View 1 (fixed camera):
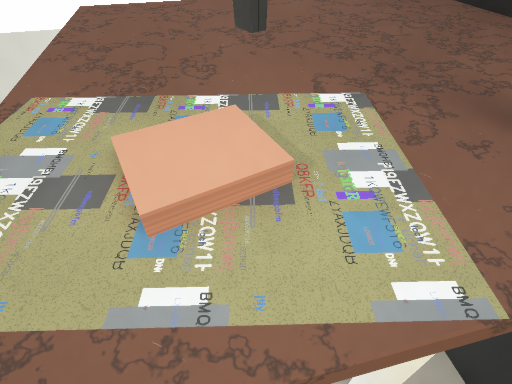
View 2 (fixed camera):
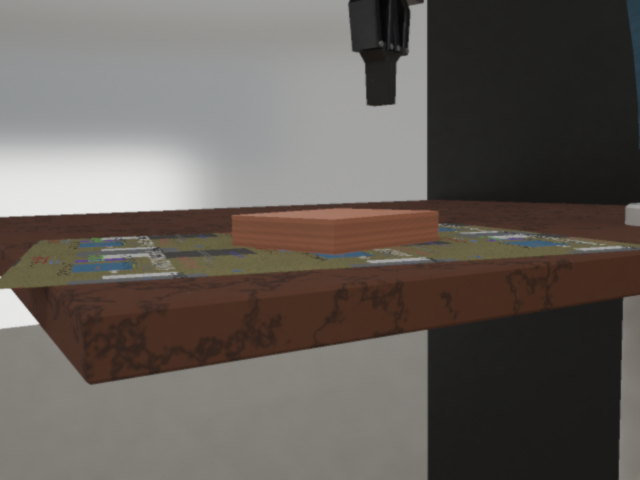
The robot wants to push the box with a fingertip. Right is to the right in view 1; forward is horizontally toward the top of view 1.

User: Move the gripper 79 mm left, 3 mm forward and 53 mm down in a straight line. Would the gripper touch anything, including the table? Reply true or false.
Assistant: false
